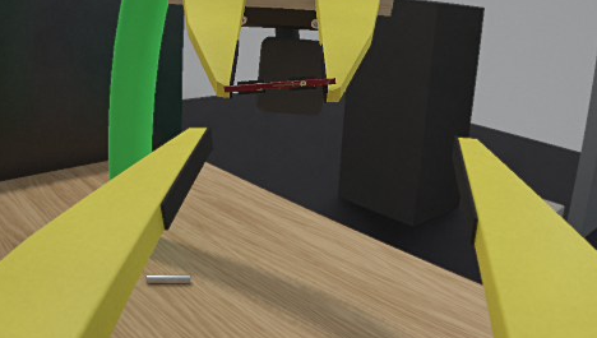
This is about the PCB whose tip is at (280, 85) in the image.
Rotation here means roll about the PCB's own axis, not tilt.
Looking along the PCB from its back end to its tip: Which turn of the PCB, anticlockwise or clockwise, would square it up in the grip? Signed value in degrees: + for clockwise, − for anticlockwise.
-7

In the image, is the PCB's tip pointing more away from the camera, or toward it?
Toward
